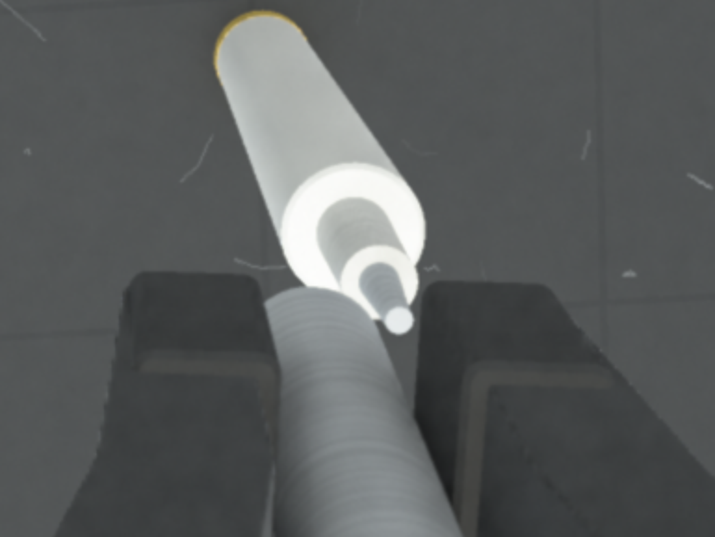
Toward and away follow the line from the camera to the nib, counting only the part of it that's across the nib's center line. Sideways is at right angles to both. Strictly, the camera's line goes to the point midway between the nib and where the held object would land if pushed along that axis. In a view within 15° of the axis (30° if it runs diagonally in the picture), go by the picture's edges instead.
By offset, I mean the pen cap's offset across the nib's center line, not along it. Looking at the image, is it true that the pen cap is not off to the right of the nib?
Yes

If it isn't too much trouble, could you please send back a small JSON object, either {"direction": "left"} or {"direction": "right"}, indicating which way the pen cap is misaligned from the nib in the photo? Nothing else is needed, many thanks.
{"direction": "left"}

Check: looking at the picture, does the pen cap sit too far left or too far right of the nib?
Too far left

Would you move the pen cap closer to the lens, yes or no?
No

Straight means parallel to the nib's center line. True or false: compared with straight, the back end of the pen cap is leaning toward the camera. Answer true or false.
false

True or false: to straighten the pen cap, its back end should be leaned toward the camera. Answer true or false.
true
